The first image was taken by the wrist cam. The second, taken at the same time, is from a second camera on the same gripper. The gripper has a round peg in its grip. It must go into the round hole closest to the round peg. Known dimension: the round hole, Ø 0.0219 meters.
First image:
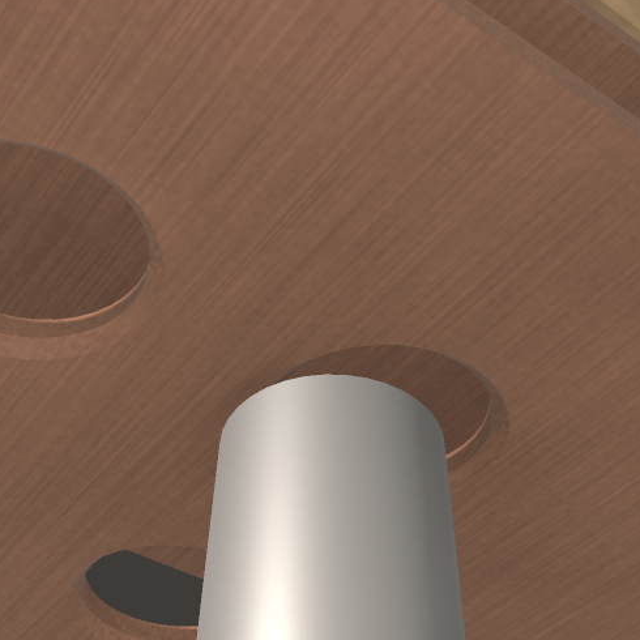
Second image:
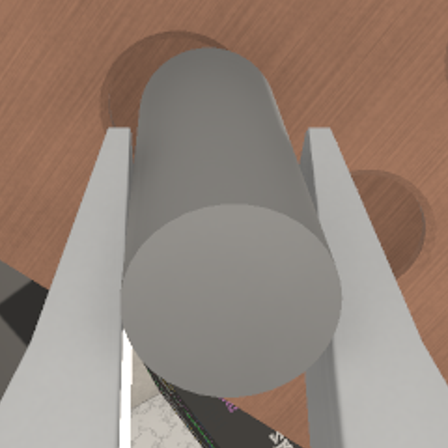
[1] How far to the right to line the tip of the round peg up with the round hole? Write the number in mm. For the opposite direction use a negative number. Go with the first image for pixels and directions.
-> 4.7
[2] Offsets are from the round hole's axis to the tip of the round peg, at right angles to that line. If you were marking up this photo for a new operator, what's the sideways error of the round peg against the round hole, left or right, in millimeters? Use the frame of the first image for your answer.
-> Left, 4.7 mm
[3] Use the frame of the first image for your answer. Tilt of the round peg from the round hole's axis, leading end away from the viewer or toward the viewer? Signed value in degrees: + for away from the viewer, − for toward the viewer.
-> 1
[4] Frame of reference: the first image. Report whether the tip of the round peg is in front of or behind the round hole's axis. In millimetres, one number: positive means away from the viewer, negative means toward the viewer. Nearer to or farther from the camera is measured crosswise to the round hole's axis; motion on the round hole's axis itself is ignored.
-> -0.5
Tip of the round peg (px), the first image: [332, 451]
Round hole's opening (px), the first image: [381, 433]
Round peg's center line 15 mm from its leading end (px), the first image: [331, 602]
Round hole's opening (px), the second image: [177, 108]
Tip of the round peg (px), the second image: [207, 114]
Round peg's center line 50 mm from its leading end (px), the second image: [225, 263]
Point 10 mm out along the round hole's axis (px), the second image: [177, 127]
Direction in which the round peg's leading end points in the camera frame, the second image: [-0.01, -0.39, 0.92]
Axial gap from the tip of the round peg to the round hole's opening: 2.4 mm
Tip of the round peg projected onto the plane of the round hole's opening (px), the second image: [206, 110]
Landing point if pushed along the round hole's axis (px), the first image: [332, 430]
